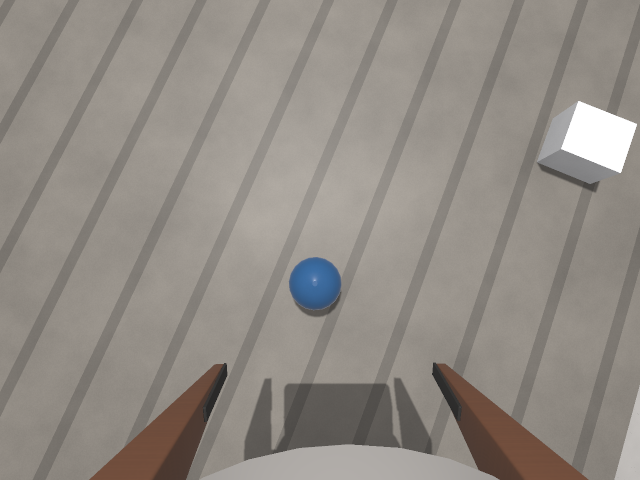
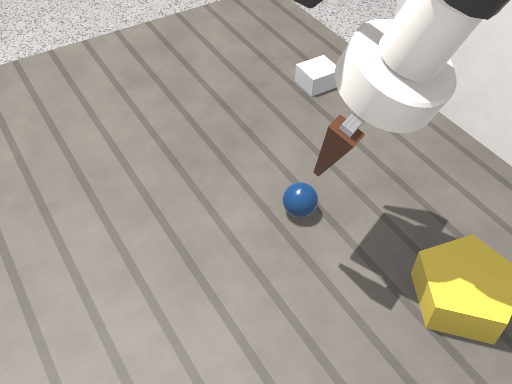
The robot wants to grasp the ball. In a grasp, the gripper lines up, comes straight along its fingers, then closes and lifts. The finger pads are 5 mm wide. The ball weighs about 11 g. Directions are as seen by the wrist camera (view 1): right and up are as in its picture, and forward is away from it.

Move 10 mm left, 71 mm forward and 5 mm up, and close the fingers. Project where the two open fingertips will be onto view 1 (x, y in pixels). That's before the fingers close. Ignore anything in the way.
(245, 312) and (374, 312)

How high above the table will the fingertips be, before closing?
27 mm

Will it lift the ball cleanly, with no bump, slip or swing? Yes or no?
No
